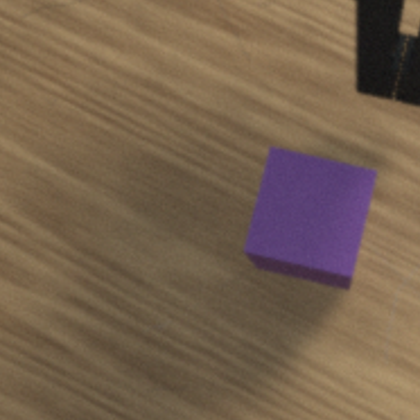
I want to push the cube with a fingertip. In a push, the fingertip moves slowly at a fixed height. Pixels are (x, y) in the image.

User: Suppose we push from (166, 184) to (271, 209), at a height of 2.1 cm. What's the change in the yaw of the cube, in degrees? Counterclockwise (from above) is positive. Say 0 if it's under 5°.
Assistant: 0
